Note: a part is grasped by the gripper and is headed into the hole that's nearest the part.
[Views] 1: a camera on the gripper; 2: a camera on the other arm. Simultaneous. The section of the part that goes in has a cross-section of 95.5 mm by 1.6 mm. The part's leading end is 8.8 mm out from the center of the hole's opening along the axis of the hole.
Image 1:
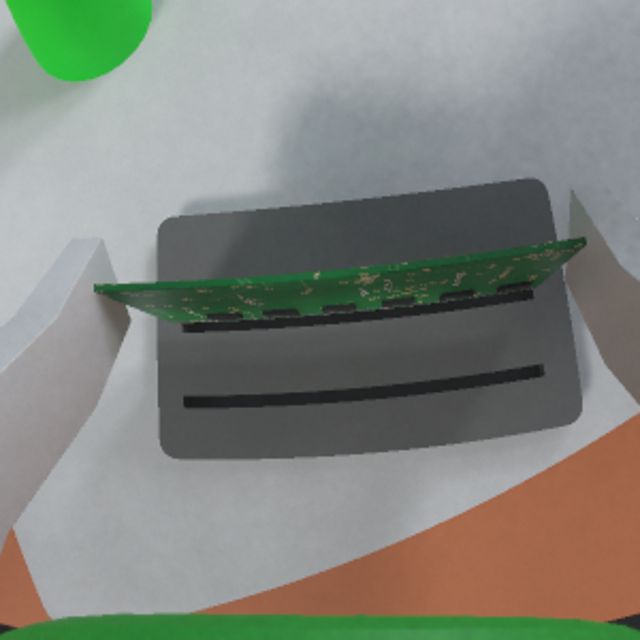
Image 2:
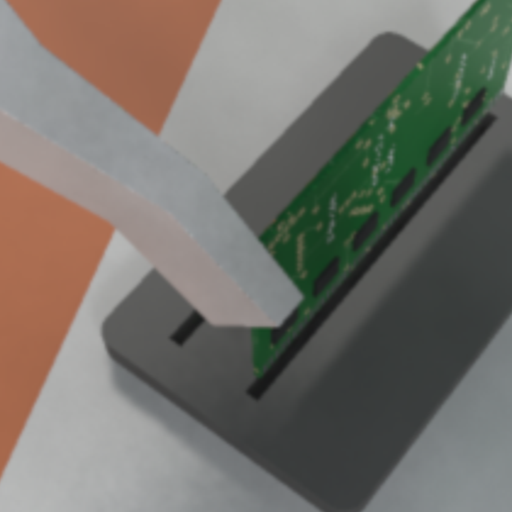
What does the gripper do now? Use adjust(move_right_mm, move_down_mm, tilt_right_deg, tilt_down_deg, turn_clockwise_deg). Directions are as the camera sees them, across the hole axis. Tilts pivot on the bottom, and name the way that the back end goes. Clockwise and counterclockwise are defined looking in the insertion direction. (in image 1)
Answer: adjust(0.4, 0.6, 0, 0, 0)
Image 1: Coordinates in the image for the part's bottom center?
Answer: x=352, y=309
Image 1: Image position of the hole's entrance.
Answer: x=355, y=315
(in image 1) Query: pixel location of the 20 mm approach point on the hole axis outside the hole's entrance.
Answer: x=350, y=305
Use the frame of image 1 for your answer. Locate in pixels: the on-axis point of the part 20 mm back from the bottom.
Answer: x=346, y=297
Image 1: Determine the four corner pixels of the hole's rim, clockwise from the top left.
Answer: x=183, y=320, x=530, y=286, x=532, y=299, x=184, y=332
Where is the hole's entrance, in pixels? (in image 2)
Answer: x=380, y=245
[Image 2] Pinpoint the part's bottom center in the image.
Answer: x=387, y=224
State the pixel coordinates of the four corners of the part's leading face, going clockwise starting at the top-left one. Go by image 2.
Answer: x=491, y=98, x=496, y=101, x=266, y=370, x=260, y=366
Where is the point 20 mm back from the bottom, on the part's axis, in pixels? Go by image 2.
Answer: x=395, y=172
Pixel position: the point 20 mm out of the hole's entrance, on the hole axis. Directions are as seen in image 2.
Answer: x=388, y=195
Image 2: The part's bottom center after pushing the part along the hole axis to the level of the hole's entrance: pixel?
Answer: x=383, y=245
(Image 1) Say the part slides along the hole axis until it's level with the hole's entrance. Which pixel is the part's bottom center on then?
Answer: x=354, y=313
